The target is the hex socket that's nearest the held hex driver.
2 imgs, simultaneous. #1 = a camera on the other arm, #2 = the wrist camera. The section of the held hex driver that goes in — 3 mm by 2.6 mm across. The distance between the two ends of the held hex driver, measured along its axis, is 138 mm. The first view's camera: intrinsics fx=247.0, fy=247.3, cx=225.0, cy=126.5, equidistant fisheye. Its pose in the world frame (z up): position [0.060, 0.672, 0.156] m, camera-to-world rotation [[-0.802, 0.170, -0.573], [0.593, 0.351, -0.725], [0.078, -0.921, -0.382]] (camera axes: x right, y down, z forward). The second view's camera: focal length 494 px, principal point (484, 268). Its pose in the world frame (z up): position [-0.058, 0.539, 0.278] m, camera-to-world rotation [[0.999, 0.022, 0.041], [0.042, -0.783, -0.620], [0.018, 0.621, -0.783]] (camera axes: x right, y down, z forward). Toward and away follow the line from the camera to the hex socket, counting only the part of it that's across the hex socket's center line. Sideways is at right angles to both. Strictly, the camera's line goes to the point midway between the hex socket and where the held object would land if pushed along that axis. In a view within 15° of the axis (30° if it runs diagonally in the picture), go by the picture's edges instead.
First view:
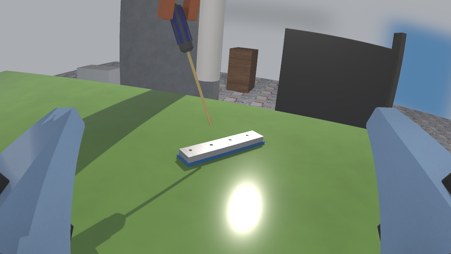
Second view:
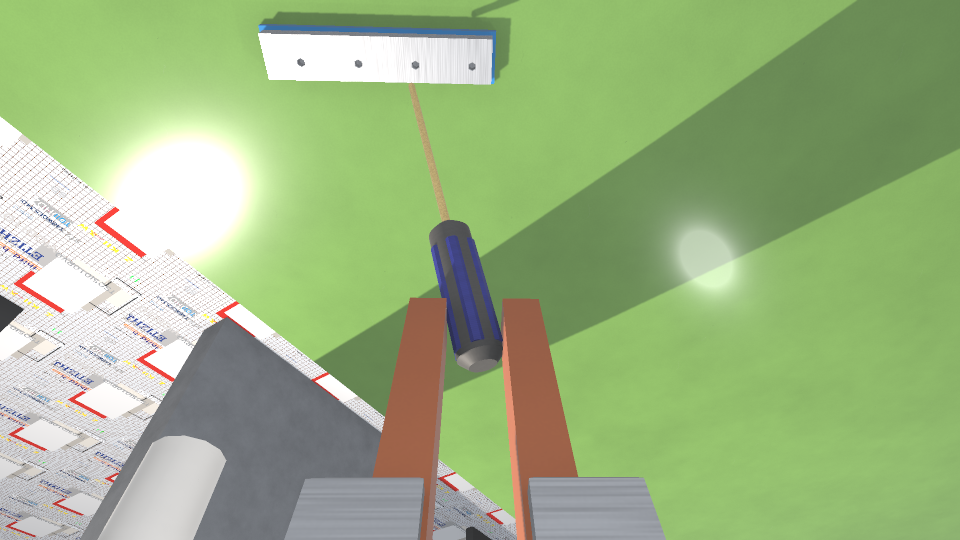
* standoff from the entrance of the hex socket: 22 mm
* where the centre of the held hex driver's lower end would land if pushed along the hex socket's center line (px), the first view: (210, 144)

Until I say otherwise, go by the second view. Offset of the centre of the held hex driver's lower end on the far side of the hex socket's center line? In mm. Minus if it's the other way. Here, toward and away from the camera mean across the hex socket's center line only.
+2

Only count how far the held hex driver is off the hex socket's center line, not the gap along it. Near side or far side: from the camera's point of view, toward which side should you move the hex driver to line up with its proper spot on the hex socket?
Near side

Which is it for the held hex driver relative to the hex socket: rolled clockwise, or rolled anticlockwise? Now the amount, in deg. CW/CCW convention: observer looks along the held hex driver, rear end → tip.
Hard to tell from this view: probably between 7° clockwise and 30° anticlockwise. I'd look again from closer, or from another side.

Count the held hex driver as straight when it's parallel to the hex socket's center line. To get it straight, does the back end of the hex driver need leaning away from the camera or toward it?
Toward the camera

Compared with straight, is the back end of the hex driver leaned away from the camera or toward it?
Away from the camera
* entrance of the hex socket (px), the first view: (211, 144)
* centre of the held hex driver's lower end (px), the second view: (411, 85)
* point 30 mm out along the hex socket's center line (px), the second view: (409, 86)
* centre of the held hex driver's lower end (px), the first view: (211, 125)
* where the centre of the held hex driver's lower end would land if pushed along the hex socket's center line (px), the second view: (415, 69)
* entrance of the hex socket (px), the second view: (415, 65)
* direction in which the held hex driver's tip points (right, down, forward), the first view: [0.28, 0.92, 0.28]
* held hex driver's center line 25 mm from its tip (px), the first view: (204, 104)
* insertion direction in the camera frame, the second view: [-0.02, -0.62, 0.78]

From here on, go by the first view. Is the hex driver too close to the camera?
No.

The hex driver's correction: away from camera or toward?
Toward the camera.
